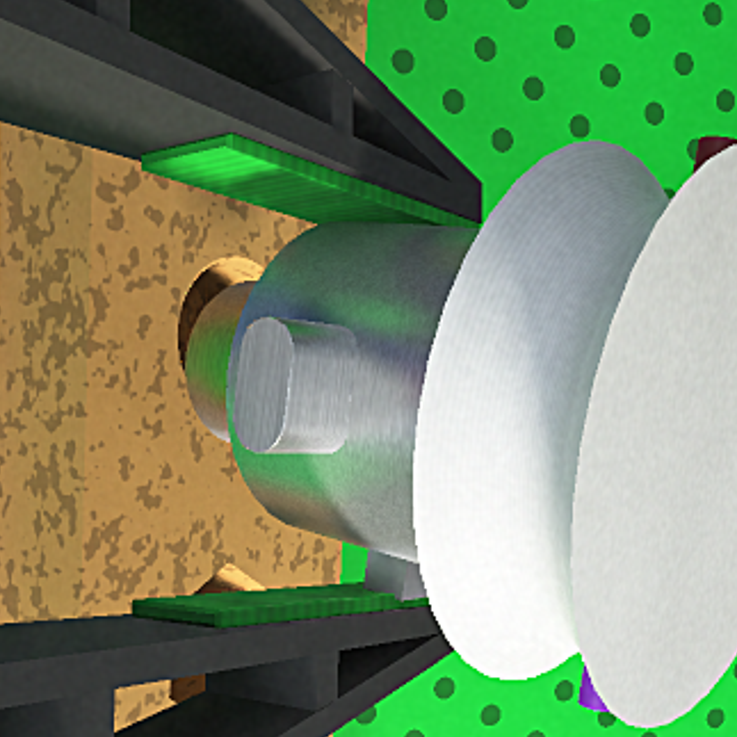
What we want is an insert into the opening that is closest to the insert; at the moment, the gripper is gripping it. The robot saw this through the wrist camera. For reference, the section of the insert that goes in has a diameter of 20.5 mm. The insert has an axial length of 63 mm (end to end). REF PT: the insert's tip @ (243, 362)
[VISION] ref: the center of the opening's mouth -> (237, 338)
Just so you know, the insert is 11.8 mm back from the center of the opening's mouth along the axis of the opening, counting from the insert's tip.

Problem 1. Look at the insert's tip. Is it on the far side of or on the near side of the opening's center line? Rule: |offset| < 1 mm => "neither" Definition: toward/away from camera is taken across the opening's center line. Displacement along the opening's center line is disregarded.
Near side
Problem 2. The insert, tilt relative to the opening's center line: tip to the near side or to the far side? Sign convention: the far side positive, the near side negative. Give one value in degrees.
1.1
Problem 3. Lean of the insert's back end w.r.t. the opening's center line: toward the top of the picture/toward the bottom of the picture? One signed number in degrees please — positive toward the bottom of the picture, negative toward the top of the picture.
6.2
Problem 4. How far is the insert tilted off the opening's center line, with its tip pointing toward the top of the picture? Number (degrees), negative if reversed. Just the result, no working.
6.2
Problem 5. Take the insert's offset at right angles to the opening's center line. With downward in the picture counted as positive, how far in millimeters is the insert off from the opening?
+3.2 mm
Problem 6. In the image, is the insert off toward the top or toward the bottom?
Bottom
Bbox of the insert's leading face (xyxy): [185, 283, 297, 437]
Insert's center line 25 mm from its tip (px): (398, 389)
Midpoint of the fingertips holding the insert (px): (434, 414)
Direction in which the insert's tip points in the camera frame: [-0.77, -0.21, 0.61]
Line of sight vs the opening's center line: 45.1°
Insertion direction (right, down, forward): [-0.79, -0.10, 0.61]
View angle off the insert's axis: 44.8°
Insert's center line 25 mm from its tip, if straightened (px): (402, 366)
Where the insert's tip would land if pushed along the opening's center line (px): (179, 360)
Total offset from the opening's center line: 11.2 mm
